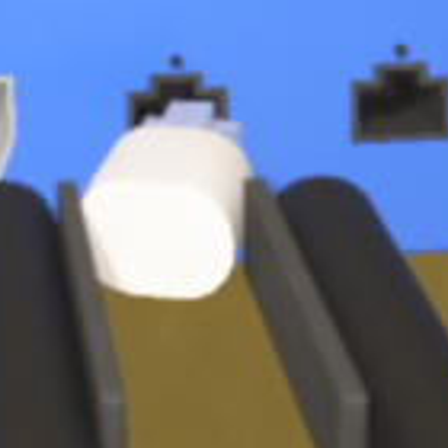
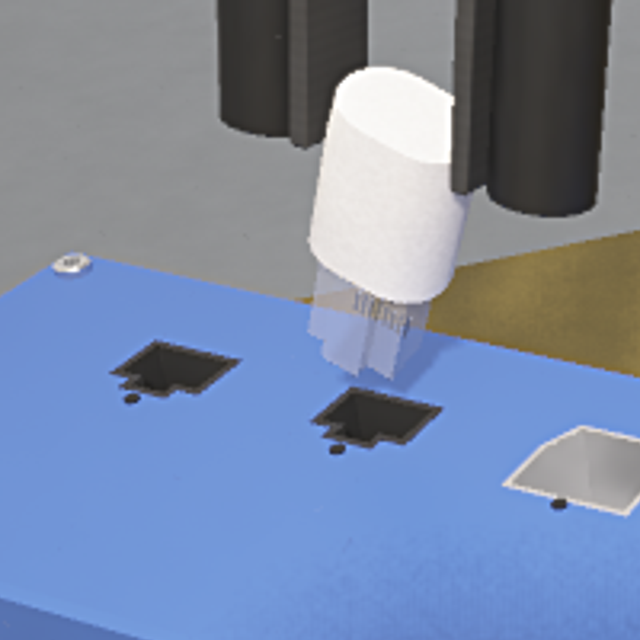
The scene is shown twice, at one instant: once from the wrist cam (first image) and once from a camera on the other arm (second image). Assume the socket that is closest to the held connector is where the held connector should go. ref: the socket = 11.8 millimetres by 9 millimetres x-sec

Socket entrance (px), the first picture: (177, 121)
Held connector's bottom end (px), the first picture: (195, 144)
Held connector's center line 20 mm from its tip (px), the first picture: (174, 190)
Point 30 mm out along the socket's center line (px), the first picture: (253, 212)
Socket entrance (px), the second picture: (377, 415)
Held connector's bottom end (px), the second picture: (364, 341)
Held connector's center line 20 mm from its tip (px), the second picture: (387, 227)
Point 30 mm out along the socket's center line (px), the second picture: (337, 202)
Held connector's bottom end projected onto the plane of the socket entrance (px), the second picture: (379, 422)
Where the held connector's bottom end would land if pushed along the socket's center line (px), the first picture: (168, 112)
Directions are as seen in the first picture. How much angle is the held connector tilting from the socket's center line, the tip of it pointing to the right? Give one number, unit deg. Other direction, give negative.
24
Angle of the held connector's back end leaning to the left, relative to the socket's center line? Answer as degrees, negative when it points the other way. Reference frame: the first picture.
24
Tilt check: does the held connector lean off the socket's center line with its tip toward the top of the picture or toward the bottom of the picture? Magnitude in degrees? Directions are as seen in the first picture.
5° down
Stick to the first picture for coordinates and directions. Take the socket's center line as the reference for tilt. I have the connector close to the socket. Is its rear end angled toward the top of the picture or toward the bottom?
Top
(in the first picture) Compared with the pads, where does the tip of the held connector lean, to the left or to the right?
Right
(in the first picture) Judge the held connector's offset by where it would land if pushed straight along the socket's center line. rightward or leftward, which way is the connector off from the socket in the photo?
leftward
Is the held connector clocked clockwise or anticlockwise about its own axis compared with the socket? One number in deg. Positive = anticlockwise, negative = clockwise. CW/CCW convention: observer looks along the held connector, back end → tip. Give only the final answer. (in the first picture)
2
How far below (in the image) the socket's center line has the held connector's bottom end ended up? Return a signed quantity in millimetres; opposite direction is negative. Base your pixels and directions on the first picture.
-1
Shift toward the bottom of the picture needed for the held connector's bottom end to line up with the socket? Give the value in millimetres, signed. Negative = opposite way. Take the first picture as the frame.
1
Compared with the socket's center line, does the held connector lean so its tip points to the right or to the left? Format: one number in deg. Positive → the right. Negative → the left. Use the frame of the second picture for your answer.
-14
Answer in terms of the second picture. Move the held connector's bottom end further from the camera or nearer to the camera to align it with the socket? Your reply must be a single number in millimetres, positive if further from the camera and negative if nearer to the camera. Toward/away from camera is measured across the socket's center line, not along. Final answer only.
2
